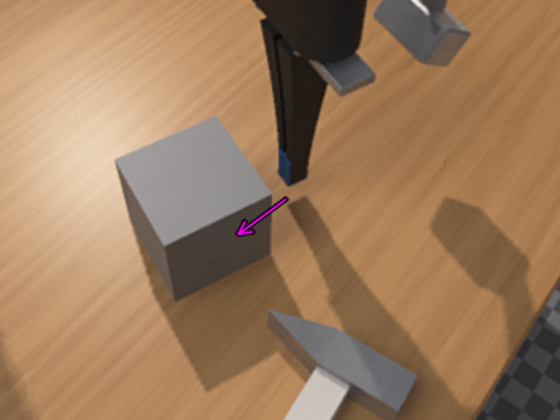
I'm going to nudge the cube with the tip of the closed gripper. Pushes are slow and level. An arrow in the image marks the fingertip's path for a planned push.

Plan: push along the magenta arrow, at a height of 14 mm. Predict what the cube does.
It slides, and turns clockwise by about 10° (seen from above).

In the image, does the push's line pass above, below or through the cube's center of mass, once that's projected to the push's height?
Below it

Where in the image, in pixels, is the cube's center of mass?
(196, 208)

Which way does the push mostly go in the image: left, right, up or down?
left
